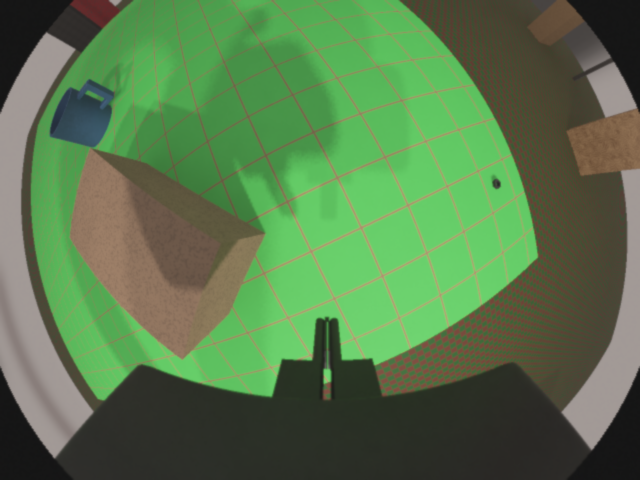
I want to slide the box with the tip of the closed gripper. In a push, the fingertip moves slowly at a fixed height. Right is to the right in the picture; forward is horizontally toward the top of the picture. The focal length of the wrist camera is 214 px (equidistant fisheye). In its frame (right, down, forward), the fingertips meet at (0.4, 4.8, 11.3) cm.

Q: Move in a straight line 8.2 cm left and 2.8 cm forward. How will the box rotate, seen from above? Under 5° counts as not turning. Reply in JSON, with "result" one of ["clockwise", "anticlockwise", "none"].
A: {"result": "none"}

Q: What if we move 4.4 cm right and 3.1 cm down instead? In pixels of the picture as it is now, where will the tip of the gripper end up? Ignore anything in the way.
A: (389, 303)

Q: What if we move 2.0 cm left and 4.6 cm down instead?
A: (300, 297)

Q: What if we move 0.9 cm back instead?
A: (326, 339)

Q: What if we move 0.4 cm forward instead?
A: (327, 319)

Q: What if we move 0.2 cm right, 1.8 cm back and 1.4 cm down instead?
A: (329, 339)

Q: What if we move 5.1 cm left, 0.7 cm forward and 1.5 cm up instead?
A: (228, 320)

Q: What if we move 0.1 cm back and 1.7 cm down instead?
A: (327, 314)

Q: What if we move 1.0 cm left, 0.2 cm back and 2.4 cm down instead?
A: (311, 311)
